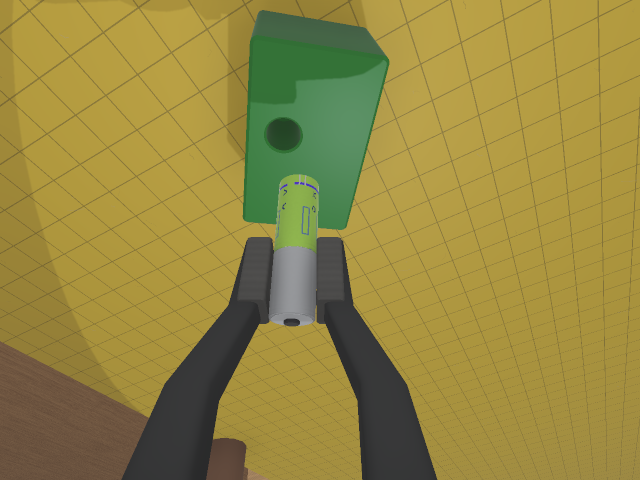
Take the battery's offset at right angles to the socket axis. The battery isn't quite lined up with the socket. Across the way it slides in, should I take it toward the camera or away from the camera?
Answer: away
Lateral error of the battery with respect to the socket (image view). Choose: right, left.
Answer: Right
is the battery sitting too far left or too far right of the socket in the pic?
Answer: too far right
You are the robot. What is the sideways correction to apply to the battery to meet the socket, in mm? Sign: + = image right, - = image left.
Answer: -5.9 mm
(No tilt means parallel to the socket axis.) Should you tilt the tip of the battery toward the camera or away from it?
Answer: away
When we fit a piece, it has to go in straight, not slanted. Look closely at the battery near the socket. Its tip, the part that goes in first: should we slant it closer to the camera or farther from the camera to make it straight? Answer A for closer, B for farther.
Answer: B
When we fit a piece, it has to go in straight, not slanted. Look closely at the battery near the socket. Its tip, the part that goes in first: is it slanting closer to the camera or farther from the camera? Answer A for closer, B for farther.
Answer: A
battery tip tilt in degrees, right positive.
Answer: 4
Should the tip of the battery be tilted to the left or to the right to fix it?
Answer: The tip should be tilted to the left.
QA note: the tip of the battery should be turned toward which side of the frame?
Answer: Left
